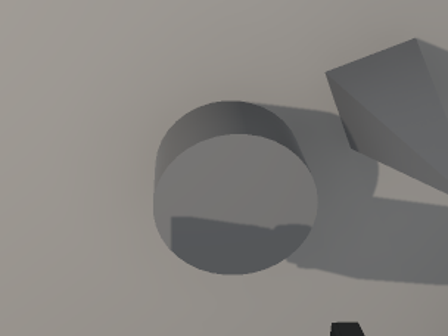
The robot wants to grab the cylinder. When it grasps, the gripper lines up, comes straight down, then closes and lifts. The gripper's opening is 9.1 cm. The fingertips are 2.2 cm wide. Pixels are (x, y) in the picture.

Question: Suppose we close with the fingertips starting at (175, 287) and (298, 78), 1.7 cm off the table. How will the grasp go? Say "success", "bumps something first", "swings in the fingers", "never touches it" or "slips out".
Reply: success
